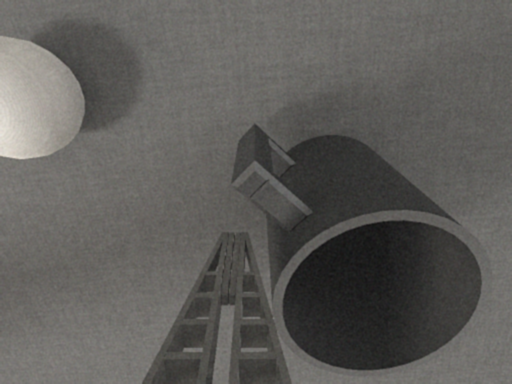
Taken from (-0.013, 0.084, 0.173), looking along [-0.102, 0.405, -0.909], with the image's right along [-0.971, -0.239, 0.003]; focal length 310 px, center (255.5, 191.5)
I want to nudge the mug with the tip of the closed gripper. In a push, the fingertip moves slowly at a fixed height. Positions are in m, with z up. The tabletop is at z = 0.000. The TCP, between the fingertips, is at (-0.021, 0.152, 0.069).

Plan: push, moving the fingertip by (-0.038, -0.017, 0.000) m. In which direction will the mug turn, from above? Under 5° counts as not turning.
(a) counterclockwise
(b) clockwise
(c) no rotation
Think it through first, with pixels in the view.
The push goes from (235, 237) to (340, 221).
In the view, it goes mostly right.
The center of mass is at (334, 221). Projected to the push's height, it's at (351, 258).
The push's line passes above the center of mass.
Pushing right, above the center of mass, turns it clockwise.
Answer: b
